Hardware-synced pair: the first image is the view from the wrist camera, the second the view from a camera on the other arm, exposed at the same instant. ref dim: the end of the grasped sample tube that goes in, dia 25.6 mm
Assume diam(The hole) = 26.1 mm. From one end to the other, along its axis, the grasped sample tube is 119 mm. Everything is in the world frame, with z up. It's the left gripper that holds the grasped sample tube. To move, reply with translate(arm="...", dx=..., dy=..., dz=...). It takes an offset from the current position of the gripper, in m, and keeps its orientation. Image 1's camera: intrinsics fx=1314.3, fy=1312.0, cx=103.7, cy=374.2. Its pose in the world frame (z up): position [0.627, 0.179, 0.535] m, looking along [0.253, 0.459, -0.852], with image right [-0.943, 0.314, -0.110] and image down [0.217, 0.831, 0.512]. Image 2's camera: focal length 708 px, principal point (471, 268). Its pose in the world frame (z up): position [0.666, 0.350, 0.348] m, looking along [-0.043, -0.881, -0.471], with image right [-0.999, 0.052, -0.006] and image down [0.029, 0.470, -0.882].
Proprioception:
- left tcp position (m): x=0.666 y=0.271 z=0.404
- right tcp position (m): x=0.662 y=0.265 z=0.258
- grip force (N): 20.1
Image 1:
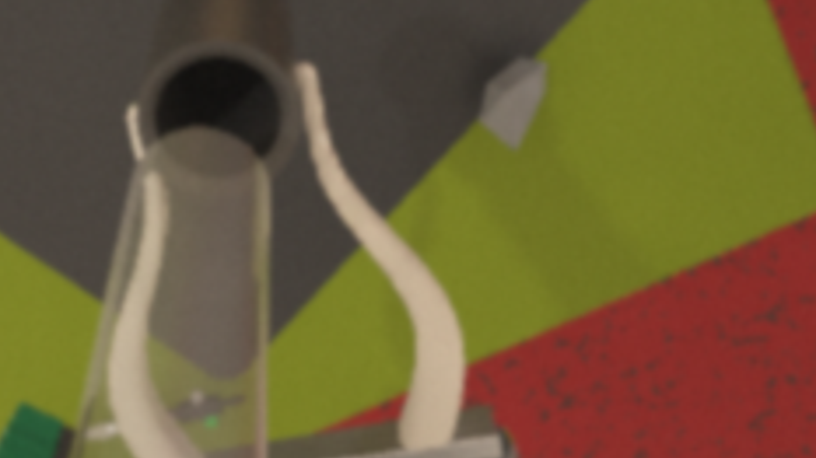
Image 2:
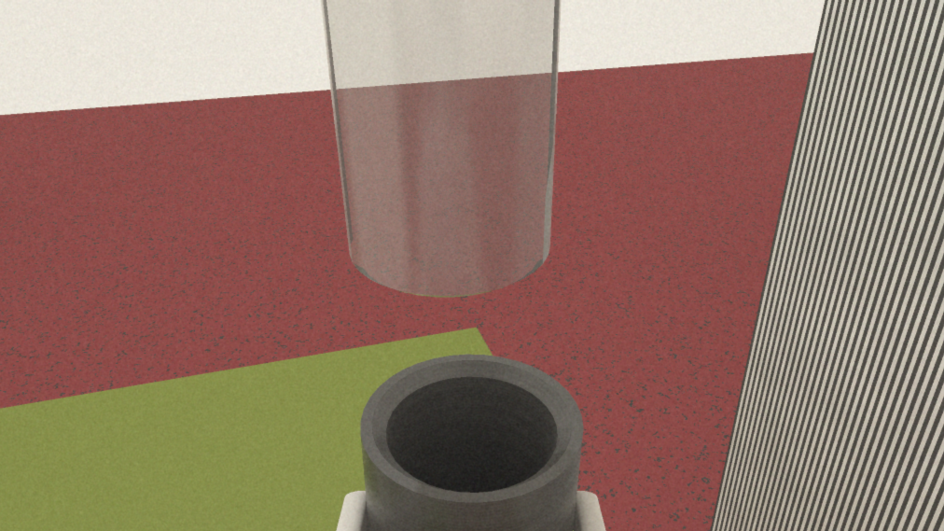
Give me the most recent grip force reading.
20.1 N

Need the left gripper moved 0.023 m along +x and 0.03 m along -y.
translate(arm="left", dx=0.023, dy=-0.030, dz=0.000)

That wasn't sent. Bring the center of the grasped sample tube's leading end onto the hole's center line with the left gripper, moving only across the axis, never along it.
translate(arm="left", dx=-0.003, dy=-0.002, dz=0.000)
